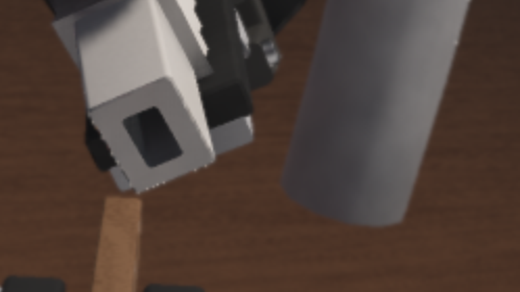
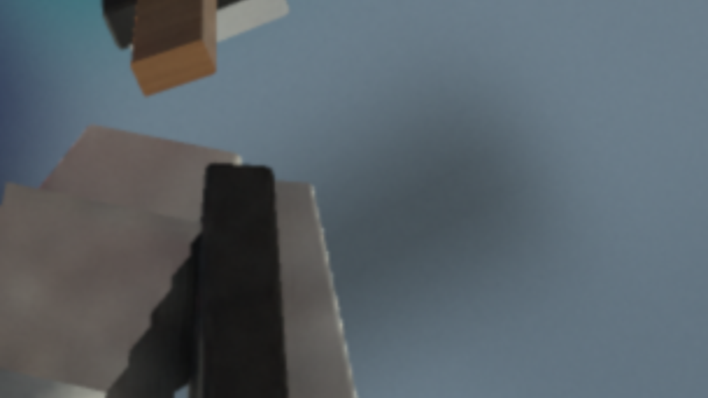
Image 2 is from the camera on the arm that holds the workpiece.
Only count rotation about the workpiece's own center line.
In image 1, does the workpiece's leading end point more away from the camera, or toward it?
Toward
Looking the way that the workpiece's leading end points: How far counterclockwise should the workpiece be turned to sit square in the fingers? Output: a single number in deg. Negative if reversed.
1
